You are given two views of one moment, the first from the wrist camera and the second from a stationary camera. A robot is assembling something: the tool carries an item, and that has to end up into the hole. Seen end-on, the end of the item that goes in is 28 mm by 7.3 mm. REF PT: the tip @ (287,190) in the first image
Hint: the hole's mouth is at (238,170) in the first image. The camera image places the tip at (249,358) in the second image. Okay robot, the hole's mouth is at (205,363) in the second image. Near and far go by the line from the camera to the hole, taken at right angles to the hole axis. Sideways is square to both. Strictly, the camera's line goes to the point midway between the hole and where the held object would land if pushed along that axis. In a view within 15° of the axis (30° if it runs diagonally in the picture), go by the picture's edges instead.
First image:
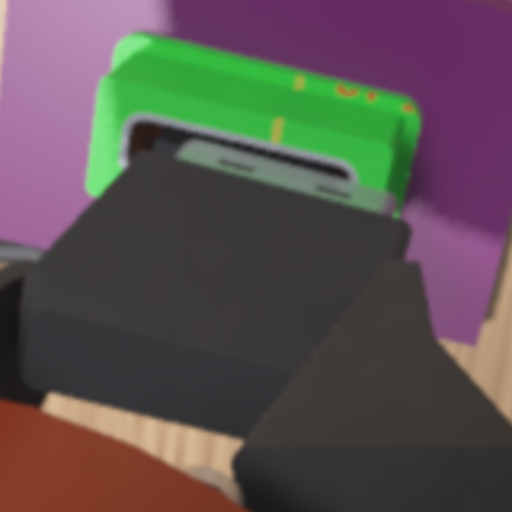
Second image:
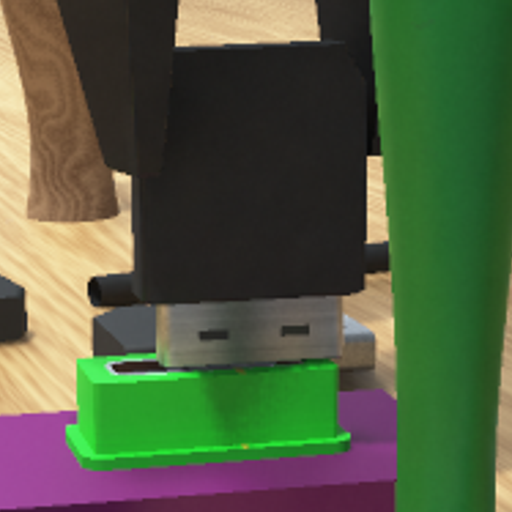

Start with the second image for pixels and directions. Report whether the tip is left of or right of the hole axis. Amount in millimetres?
right, 6.7 mm

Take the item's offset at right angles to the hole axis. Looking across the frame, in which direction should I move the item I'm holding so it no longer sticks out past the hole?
To the left.

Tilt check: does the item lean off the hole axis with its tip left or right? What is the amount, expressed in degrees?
0 deg

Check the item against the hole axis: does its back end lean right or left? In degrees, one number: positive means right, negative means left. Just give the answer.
0

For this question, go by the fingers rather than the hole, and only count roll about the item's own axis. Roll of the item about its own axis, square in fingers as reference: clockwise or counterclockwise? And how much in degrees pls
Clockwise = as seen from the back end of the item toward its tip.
clockwise, 17 deg

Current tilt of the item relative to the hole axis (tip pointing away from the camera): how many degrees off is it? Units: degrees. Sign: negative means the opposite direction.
-1

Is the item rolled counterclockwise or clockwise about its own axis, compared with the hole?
clockwise
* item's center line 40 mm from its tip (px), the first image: (196,348)
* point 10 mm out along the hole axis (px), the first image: (216,202)
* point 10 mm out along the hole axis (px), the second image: (204,298)
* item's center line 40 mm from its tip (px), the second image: (247,91)
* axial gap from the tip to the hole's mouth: 0.4 mm
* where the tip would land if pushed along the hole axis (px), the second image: (249,361)
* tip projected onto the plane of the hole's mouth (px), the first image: (288,188)

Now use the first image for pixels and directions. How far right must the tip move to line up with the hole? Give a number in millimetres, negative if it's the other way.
-6.6
